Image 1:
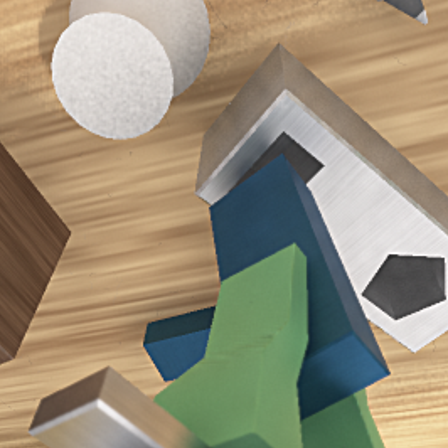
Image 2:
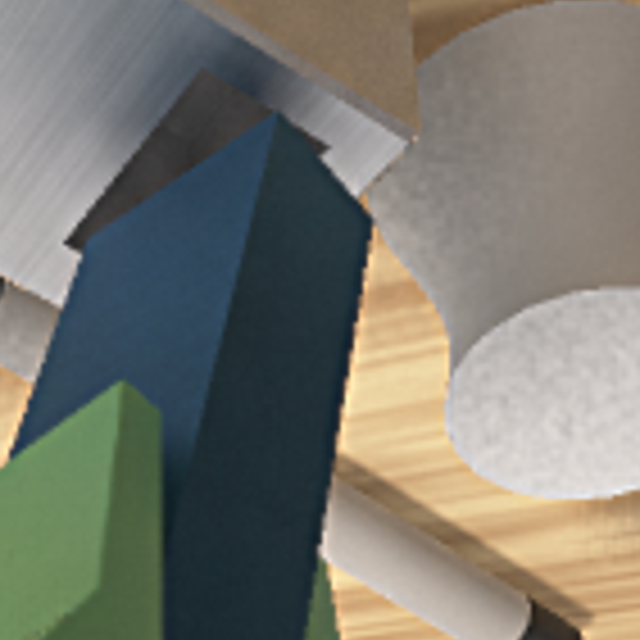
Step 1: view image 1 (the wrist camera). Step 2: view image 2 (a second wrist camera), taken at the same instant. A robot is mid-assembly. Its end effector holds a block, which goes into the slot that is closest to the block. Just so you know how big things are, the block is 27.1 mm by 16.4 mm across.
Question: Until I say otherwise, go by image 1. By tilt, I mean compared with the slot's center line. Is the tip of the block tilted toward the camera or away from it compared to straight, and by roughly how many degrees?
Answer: Toward the camera, 2°

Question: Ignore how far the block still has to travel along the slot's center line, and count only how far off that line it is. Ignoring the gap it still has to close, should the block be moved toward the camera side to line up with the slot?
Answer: Yes

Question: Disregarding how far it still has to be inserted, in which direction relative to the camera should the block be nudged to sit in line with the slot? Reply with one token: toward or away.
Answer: toward

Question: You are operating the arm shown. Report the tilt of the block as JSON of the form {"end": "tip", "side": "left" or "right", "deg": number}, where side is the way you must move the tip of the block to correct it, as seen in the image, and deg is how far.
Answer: {"end": "tip", "side": "right", "deg": 7}

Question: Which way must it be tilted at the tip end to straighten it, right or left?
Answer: right

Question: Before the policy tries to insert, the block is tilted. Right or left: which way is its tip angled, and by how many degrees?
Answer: Left, 7 degrees

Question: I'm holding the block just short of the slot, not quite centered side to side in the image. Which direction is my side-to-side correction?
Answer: Rightward.

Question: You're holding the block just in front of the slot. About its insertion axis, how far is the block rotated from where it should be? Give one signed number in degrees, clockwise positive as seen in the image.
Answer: +14°

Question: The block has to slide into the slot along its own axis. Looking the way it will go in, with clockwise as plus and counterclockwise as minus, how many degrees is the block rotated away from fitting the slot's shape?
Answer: +14°

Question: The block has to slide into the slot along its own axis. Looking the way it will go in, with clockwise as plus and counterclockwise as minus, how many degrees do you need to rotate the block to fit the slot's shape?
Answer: -14°
